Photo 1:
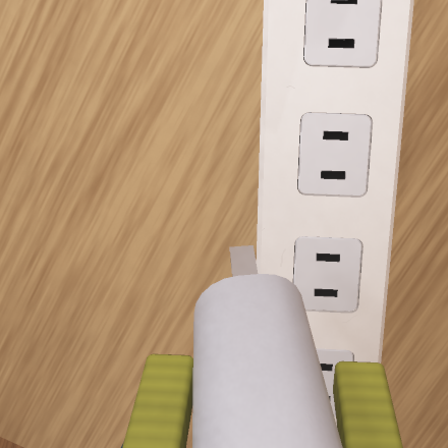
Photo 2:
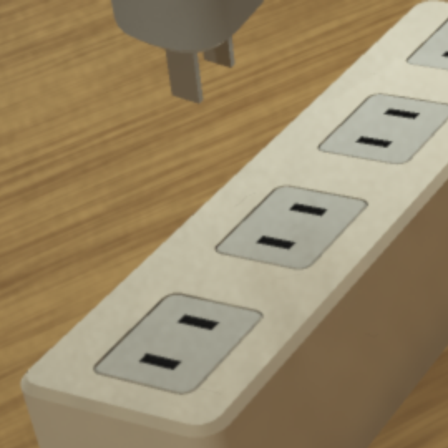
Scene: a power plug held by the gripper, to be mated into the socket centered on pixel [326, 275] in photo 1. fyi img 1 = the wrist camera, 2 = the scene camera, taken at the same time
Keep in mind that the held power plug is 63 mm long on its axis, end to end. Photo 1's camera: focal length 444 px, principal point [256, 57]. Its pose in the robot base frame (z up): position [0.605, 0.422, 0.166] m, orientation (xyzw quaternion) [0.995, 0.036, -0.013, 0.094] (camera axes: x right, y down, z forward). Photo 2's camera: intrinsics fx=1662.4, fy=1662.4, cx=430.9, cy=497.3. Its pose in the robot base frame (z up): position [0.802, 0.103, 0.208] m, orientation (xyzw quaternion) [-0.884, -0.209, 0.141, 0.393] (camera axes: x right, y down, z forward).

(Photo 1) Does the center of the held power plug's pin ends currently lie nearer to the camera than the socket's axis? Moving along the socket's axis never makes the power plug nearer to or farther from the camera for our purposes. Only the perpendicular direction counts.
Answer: Yes

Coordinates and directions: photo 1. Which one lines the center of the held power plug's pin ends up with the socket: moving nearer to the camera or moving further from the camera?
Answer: Further

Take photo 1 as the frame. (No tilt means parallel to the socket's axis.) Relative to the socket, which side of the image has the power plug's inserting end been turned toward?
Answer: Left

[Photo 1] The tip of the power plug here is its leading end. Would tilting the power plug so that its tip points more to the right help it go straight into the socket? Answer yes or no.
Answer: yes

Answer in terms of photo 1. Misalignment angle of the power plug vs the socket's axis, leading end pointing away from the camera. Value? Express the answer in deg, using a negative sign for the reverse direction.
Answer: -7.9

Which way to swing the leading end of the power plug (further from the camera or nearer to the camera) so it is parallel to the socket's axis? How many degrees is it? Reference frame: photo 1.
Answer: Further, 7.9°

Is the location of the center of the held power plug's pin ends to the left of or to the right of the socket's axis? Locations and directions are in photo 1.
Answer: Left

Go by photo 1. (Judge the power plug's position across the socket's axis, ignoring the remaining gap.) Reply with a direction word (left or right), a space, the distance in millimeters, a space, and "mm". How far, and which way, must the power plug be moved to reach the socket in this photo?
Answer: right 25 mm

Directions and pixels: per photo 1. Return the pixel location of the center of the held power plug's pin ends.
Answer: [241, 266]

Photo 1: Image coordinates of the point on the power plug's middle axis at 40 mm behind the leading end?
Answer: [260, 426]

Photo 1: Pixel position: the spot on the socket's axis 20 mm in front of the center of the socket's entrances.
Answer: [335, 323]

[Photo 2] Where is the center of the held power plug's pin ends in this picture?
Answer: [203, 81]

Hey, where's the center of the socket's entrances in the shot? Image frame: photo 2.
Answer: [292, 225]

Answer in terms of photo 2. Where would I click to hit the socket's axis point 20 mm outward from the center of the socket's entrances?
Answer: [277, 134]

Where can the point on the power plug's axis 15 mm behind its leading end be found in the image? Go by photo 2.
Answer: [195, 17]

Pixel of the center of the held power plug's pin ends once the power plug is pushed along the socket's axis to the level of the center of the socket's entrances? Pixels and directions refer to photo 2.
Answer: [219, 165]

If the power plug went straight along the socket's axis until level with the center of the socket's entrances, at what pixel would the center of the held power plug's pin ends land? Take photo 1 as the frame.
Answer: [245, 227]

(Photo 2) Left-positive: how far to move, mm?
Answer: -12 mm

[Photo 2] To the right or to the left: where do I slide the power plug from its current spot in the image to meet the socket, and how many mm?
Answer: To the right, 12 mm

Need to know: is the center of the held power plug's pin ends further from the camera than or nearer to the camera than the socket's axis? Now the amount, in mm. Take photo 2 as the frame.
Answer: Further, 28 mm

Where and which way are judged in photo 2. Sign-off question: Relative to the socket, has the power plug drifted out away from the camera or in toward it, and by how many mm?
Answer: Out away from the camera, 28 mm
